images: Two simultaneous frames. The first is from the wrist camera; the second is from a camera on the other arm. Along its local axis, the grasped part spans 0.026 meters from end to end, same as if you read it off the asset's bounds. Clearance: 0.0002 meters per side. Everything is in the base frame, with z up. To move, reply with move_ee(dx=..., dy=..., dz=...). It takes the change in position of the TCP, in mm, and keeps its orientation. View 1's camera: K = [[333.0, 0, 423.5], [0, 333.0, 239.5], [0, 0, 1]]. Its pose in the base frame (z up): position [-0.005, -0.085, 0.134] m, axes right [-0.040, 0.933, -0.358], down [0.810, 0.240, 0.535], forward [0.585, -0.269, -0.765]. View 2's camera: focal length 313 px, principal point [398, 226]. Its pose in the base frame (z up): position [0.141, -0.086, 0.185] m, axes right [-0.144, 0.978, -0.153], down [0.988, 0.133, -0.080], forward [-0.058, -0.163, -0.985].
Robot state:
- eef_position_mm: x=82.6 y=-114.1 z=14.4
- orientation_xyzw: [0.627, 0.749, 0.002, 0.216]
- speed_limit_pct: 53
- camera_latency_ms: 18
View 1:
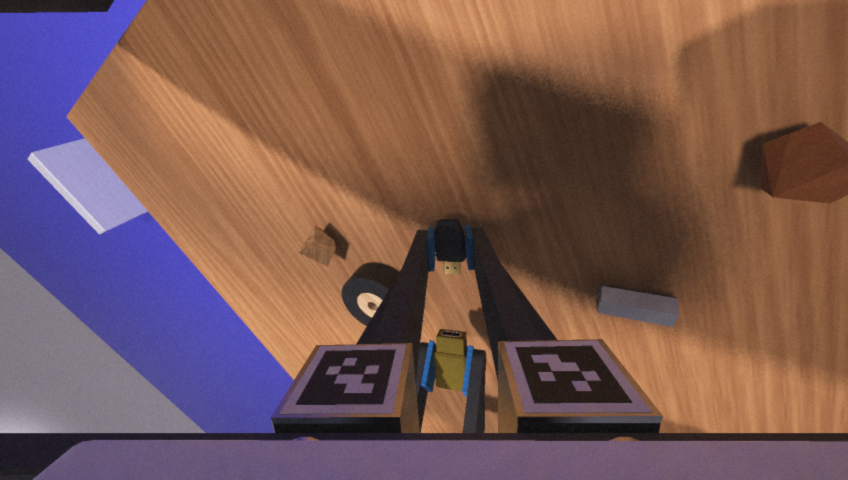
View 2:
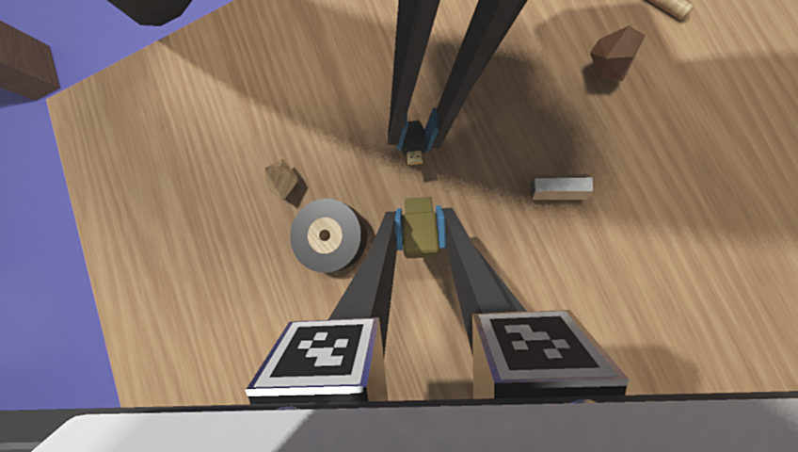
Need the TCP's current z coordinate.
14.4 mm
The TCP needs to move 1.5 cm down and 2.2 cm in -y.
move_ee(dx=0.0, dy=-22.0, dz=-15.0)
